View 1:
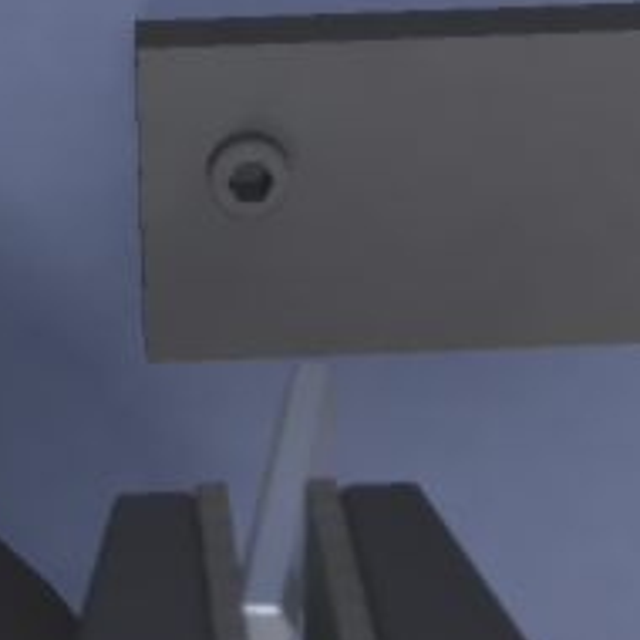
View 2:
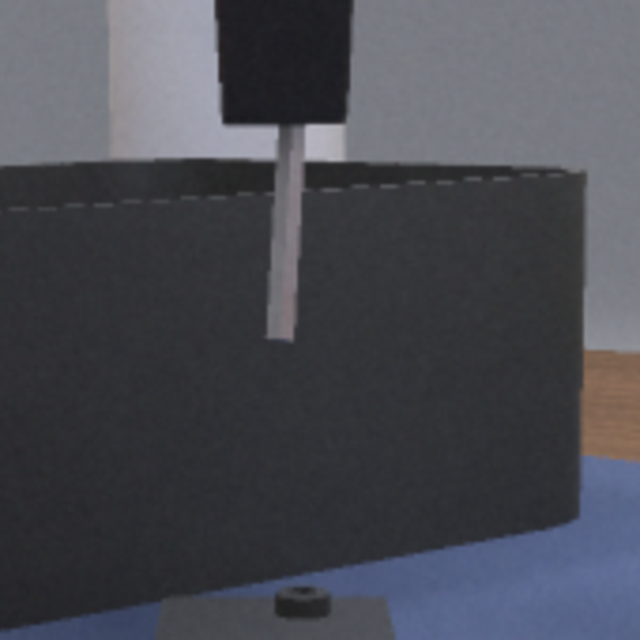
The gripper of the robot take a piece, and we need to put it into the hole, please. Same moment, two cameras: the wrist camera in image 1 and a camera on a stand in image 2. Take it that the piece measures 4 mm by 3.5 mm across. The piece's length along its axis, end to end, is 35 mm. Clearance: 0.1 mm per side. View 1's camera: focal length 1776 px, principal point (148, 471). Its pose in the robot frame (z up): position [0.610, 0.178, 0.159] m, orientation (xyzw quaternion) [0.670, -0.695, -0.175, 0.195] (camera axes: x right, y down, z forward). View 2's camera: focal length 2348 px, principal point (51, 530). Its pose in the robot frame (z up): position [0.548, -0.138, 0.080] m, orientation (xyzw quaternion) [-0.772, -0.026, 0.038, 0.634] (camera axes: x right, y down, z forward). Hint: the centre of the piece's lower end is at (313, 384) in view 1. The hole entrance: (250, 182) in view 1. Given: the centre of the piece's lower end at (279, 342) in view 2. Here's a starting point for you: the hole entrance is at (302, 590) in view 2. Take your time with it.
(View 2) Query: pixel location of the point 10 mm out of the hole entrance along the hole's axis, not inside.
(302, 516)
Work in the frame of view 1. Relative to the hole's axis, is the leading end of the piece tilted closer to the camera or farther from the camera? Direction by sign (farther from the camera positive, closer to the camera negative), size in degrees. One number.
6
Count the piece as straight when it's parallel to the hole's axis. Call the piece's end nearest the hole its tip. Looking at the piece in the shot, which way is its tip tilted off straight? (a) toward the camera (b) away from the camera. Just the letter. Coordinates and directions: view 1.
b
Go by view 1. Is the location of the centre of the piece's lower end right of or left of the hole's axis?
Right
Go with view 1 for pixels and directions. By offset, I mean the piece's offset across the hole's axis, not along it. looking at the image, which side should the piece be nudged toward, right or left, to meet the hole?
left
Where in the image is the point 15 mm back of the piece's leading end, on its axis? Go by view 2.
(286, 225)
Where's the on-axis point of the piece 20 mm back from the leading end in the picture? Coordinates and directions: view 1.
(286, 512)
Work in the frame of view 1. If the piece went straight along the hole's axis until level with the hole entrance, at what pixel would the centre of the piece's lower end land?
(270, 211)
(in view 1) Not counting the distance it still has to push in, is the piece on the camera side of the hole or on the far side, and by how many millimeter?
On the far side, 3.1 mm.
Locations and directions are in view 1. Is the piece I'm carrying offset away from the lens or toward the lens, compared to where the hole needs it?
It's offset away from the lens.
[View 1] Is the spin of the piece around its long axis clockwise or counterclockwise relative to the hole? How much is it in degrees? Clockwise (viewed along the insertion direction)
0 degrees
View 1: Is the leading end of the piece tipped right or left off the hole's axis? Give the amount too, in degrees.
10 degrees right
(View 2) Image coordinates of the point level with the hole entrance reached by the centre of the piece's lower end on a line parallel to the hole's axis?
(281, 593)
